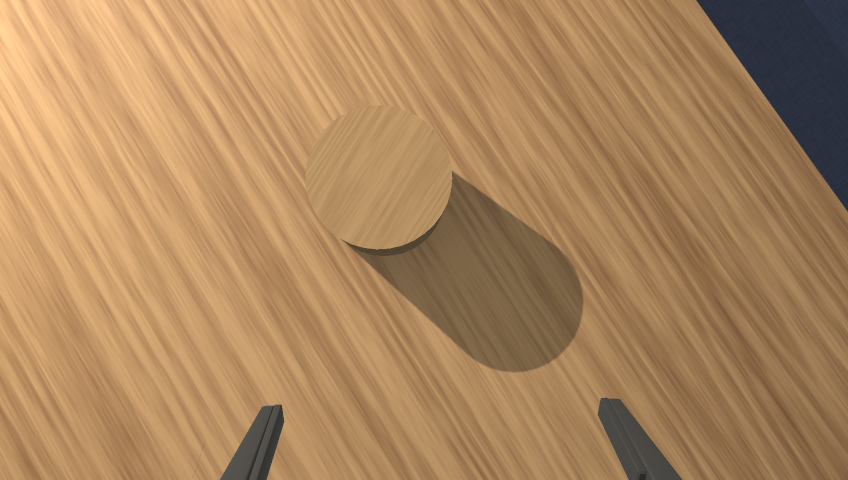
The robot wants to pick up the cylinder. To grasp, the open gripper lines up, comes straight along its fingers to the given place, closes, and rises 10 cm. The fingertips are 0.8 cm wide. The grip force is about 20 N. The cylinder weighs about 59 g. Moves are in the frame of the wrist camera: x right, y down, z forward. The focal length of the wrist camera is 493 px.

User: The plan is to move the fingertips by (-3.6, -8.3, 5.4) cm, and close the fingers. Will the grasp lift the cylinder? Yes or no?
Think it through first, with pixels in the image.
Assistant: Open fingertips: (235, 177) and (473, 175)
Their height above the table: 1.4 cm
Way in: clear.
The fingers overlap it by 3.0 cm from their tips.
Width at the pads: 5.6 cm
Once gripped, the pads press on it head-on.
Weight: about 59 g
Center of mass: (382, 186)
The pads can hold that.
Answer: Yes

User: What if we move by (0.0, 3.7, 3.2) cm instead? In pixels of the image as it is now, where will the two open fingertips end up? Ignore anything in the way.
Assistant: (306, 477) and (570, 471)

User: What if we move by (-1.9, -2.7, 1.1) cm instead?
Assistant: (238, 323) and (534, 318)
